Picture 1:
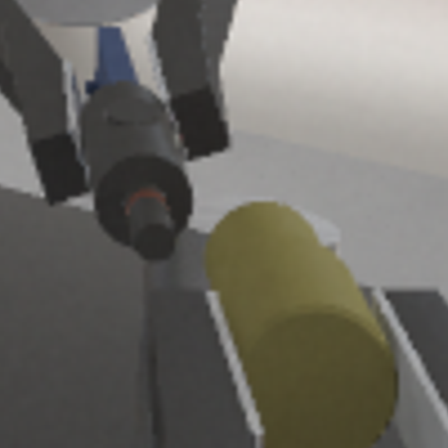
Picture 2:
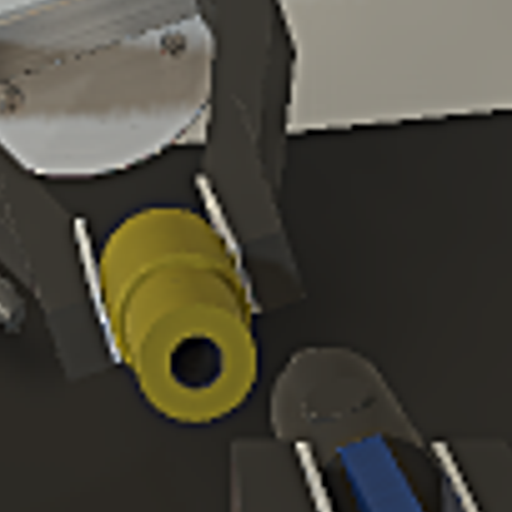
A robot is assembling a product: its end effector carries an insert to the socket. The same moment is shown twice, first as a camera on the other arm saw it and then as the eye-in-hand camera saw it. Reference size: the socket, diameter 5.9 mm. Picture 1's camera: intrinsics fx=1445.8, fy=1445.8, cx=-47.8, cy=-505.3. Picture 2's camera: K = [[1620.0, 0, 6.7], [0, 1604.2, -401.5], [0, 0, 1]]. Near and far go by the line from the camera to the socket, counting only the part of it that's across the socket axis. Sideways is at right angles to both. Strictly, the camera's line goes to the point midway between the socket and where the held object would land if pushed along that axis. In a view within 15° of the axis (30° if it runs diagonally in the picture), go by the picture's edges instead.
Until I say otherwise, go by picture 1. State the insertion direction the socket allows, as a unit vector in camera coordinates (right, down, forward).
[0.01, 0.01, -1.00]

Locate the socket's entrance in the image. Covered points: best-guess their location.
(263, 259)

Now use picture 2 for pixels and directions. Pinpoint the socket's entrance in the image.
(196, 362)

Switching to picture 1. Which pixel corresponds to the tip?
(155, 243)

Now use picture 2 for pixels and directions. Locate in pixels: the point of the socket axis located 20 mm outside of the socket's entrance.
(231, 461)

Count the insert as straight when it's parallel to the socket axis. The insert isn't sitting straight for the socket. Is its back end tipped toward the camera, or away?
Toward

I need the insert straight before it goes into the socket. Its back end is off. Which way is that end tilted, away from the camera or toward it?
Toward the camera.

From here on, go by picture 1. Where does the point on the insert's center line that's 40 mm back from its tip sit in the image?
(112, 82)

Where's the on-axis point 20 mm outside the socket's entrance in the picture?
(228, 175)

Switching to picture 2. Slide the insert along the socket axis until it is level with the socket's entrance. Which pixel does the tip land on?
(296, 341)

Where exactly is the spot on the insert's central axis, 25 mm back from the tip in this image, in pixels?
(371, 486)

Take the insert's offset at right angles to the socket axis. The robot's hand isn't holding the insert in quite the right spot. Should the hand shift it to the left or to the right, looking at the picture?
It should shift it to the left.

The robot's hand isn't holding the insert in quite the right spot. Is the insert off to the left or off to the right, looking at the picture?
It's off to the right.

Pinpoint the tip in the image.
(310, 370)

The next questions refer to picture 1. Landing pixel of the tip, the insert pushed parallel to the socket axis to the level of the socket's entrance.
(163, 273)
